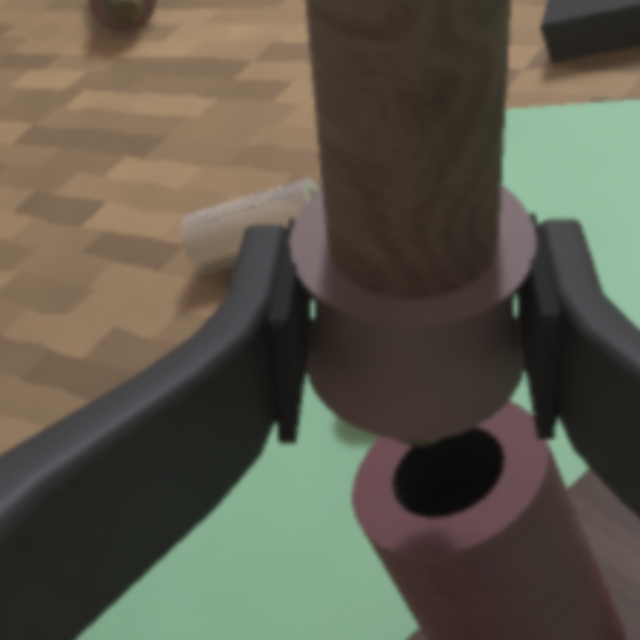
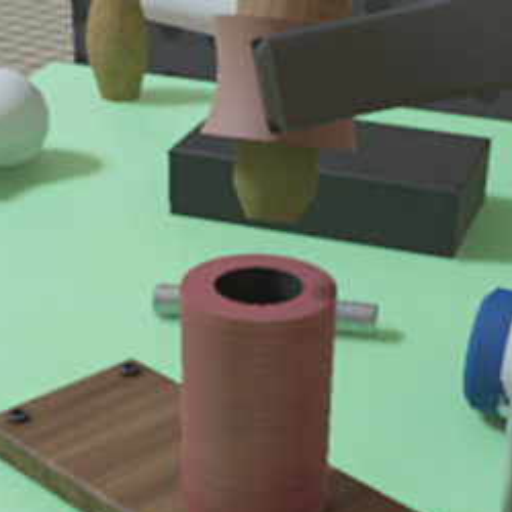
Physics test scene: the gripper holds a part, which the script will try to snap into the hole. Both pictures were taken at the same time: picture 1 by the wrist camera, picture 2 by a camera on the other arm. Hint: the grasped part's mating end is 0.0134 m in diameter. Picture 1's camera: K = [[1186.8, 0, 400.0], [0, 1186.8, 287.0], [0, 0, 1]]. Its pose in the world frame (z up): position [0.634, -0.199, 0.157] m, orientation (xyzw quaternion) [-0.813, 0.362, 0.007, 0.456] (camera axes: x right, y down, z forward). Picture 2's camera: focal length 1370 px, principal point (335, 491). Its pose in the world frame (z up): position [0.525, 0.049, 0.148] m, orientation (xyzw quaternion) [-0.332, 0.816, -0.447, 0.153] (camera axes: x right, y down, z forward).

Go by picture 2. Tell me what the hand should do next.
Tilt the part's tail end 5° left and 19° closer to the camera, pivoting on its bottom. Move the part 2 mm left. Then push it straight in.
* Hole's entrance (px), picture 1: (447, 470)
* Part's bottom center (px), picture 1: (416, 419)
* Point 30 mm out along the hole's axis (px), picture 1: (362, 297)
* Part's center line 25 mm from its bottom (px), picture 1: (413, 270)
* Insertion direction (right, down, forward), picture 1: [0.34, 0.74, 0.58]
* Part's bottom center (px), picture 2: (271, 219)
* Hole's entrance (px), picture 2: (258, 285)
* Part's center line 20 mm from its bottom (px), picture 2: (284, 91)
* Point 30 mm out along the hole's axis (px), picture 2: (262, 107)
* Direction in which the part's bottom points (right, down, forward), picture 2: [-0.12, 0.96, 0.24]
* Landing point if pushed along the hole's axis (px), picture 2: (269, 285)
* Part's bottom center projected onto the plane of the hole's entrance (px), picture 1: (447, 481)
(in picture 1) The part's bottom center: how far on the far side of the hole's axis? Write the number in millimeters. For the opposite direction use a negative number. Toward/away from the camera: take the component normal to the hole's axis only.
-2
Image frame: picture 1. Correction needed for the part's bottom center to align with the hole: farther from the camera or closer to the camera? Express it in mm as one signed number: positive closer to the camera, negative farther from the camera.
-2
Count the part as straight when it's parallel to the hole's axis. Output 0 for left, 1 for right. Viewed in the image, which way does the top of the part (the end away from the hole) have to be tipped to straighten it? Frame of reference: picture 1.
0
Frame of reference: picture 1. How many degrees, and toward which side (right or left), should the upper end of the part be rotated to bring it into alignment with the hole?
15° to the left
